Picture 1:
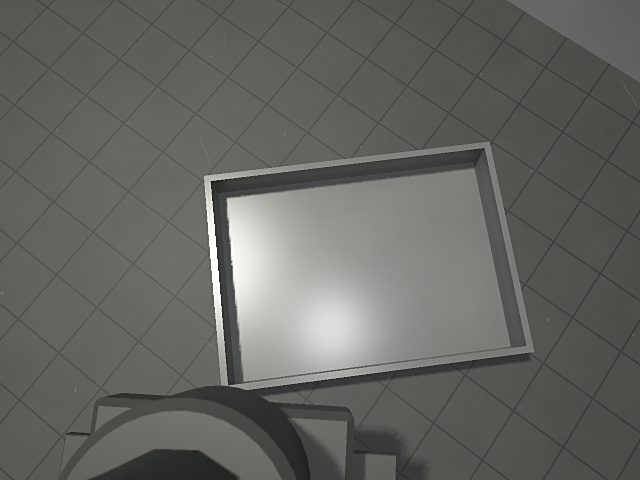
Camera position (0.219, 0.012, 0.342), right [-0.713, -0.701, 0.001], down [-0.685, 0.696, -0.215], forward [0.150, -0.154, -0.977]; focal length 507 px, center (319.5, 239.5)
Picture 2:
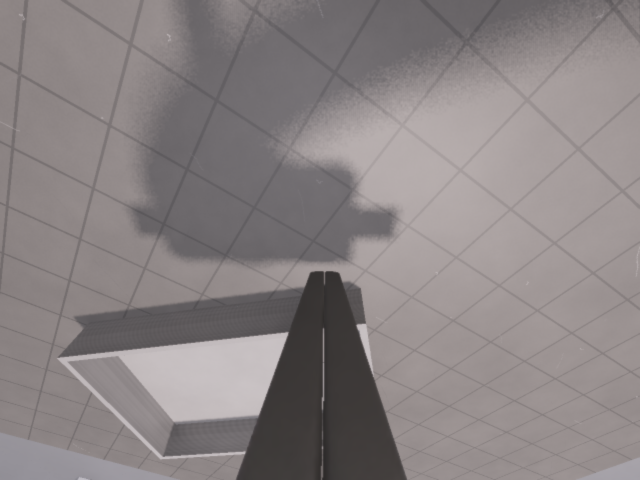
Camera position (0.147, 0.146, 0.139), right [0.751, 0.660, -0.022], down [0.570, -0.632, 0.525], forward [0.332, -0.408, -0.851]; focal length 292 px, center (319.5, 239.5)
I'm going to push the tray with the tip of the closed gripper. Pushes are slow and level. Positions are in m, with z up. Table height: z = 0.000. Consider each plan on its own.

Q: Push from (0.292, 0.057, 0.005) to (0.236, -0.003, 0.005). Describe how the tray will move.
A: It slides, and turns counterclockwise by about 15° (seen from above).

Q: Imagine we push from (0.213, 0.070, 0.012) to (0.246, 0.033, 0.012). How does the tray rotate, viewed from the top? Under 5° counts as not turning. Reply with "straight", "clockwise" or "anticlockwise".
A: clockwise

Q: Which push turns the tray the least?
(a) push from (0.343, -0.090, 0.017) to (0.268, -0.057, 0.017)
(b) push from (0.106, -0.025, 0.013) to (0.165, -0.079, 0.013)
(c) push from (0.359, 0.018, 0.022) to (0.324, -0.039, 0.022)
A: (a)

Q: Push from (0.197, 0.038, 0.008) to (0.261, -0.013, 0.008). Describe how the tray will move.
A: It slides, and turns clockwise by about 25° (seen from above).
